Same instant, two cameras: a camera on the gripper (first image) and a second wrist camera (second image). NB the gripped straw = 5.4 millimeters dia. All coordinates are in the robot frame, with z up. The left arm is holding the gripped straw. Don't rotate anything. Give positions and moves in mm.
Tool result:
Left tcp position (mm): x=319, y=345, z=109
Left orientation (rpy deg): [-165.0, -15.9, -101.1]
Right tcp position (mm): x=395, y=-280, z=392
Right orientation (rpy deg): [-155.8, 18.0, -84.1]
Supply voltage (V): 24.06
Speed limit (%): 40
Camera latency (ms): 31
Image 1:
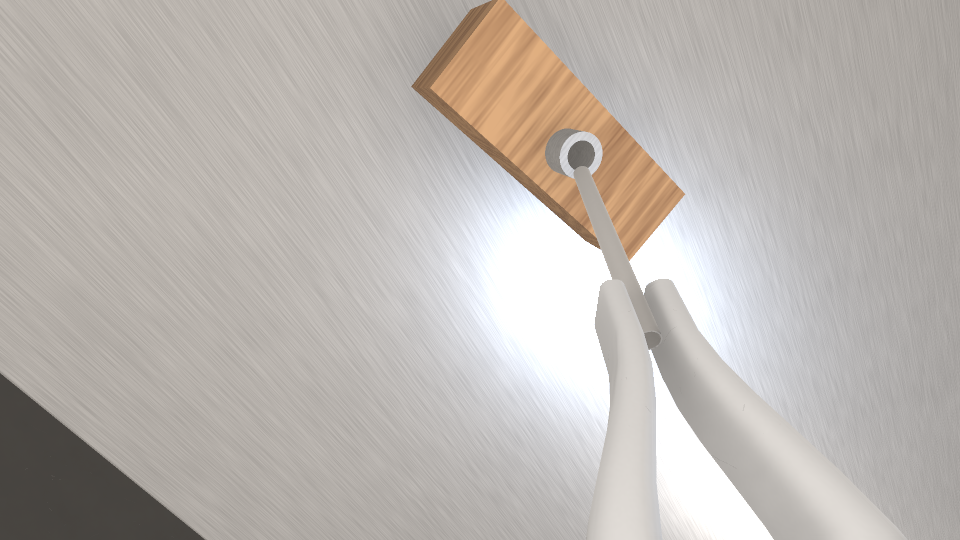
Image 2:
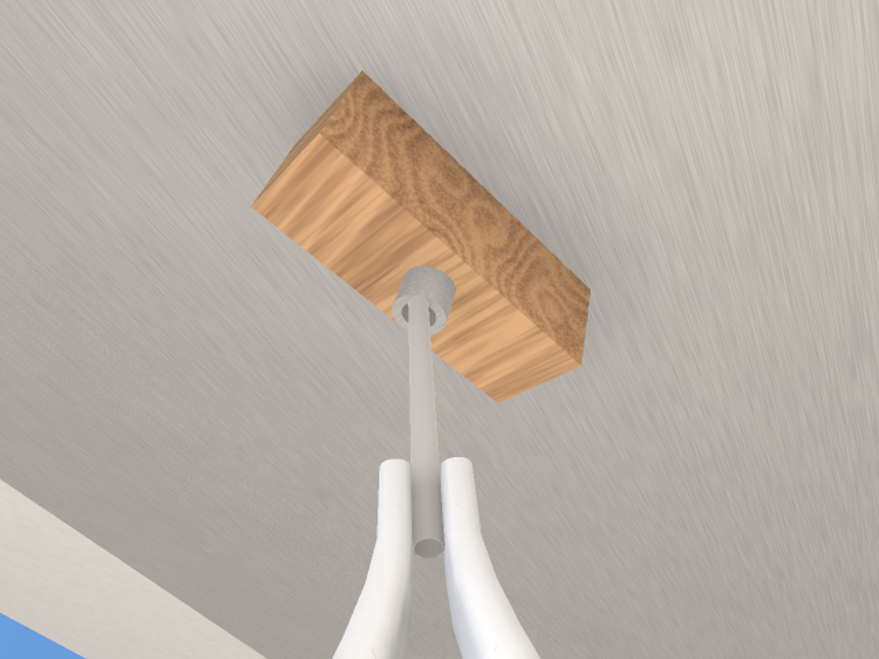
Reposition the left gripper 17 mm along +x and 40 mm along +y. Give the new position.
x=336, y=385, z=109
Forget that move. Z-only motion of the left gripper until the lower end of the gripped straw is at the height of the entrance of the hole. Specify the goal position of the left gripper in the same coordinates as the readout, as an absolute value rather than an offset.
x=319, y=345, z=108
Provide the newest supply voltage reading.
24.06 V
